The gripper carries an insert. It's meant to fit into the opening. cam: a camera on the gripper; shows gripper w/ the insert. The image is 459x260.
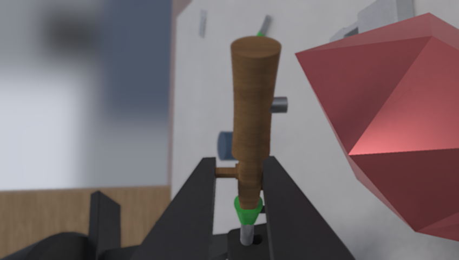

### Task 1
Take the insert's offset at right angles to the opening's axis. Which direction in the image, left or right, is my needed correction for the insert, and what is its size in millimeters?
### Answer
Right, 3.3 mm
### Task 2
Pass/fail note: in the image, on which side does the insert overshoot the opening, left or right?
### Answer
Left
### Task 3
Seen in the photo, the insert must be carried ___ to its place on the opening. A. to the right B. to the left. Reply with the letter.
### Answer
A
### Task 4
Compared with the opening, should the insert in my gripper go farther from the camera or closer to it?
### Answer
It should go farther from the camera.
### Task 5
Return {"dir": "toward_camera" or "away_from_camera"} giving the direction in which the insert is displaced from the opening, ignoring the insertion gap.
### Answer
{"dir": "toward_camera"}
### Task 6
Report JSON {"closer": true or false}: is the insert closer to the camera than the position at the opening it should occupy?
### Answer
{"closer": true}
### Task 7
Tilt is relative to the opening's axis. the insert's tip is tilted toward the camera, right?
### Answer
no
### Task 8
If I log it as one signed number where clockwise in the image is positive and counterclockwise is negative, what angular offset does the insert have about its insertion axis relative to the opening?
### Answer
11°
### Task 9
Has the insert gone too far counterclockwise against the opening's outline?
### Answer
No
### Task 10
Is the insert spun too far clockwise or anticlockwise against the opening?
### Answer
clockwise
